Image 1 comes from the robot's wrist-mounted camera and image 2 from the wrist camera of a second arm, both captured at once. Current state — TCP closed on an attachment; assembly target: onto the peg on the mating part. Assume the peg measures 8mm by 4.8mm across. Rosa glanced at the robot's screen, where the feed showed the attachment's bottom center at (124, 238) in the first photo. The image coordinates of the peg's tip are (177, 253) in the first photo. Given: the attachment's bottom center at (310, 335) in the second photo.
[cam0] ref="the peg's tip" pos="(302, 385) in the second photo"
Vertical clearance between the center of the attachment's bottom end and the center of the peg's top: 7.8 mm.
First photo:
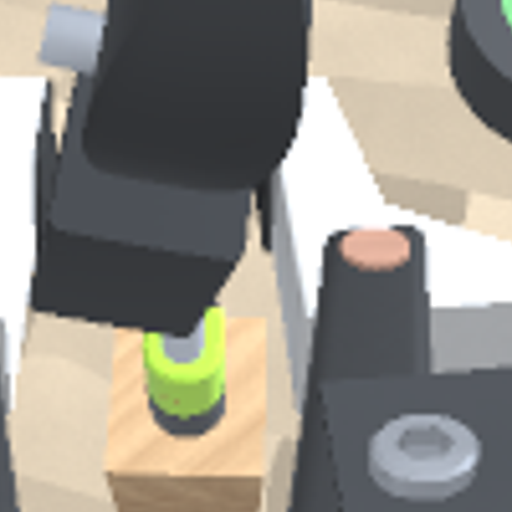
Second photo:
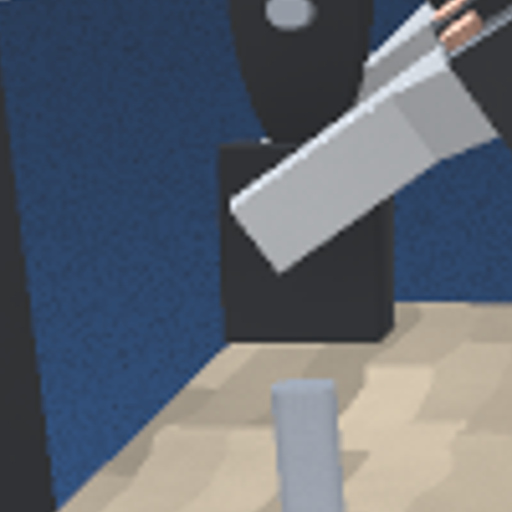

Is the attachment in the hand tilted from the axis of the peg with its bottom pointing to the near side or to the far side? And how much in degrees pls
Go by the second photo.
11 deg to the near side
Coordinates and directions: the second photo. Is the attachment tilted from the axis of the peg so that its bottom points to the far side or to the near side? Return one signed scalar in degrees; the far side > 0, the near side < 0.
-11
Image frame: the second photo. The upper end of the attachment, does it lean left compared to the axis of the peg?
No
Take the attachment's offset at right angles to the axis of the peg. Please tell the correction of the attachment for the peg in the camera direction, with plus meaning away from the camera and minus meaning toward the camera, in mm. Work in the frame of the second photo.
+5 mm
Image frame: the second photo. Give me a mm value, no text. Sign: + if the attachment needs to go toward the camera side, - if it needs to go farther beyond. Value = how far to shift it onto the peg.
-5
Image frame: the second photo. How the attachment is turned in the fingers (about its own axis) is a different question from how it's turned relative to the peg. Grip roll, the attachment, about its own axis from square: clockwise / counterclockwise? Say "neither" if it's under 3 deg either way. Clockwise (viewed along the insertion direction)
Clockwise
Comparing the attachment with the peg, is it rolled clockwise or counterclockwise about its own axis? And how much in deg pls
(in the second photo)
4 deg clockwise
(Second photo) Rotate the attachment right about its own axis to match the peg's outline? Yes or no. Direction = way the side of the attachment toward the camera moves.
Yes
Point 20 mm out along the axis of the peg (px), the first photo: (171, 168)
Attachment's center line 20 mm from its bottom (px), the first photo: (156, 157)
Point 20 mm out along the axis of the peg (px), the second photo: (289, 226)
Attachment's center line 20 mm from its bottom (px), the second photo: (306, 166)
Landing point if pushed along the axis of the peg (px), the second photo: (315, 397)
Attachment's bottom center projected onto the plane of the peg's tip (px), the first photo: (128, 267)
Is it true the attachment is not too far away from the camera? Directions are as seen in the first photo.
Yes
